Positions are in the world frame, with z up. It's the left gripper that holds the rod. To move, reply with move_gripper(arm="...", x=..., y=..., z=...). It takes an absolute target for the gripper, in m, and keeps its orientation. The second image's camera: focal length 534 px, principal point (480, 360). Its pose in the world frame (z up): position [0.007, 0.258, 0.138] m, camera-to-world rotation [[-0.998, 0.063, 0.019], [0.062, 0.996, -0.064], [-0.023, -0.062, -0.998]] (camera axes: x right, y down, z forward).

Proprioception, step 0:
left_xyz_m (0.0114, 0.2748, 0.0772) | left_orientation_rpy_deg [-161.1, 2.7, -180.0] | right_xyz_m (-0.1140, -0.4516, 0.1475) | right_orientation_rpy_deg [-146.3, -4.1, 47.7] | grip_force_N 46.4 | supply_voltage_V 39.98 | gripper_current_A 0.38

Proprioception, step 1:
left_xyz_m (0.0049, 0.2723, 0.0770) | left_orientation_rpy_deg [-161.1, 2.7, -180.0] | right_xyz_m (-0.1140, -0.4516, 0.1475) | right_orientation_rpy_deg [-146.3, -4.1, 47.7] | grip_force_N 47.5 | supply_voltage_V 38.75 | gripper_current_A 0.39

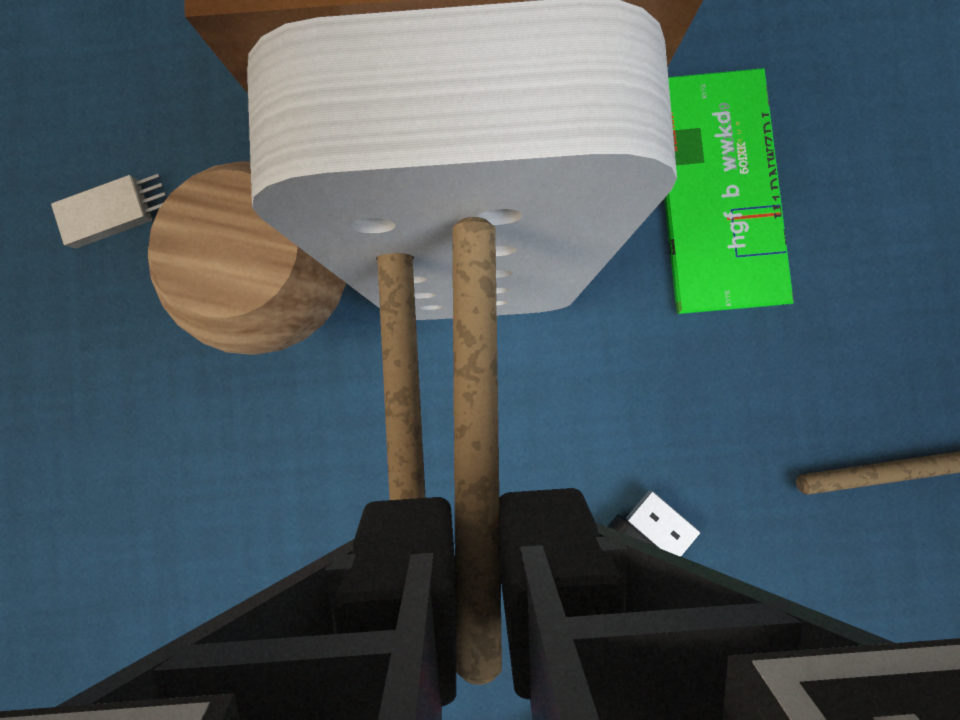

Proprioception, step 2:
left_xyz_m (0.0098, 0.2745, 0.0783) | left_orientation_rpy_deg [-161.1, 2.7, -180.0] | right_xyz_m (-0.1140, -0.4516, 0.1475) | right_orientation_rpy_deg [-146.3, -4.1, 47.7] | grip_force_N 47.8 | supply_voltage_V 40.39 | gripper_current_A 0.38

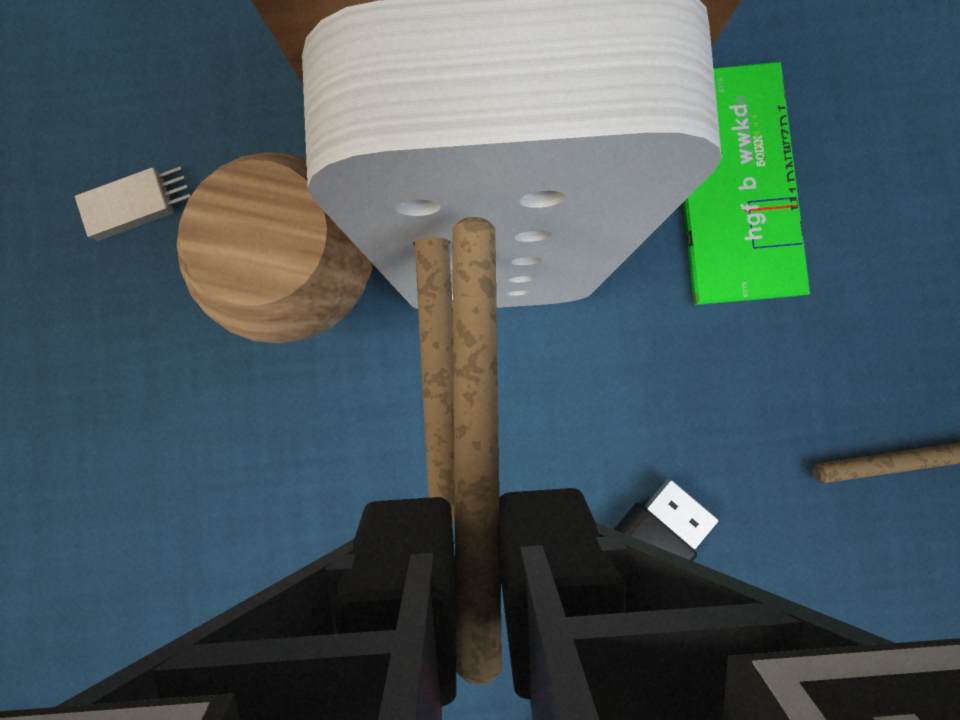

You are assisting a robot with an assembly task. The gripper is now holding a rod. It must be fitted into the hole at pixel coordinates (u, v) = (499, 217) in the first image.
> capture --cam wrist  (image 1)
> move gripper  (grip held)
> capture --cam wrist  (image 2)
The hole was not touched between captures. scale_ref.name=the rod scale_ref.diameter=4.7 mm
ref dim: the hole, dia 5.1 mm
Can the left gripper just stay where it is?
move_gripper(arm="left", x=0.0098, y=0.2745, z=0.0783)
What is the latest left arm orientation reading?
[-161.1, 2.7, -180.0]
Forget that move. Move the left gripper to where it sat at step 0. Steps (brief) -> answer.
Now at (0.0098, 0.2745, 0.0783)
Move by (0.0016, 0.0003, -0.0011)
x: 0.0098 + 0.0016 = 0.0114
y: 0.2745 + 0.0003 = 0.2748
z: 0.0783 - 0.0011 = 0.0772
Final answer: move_gripper(arm="left", x=0.0114, y=0.2748, z=0.0772)
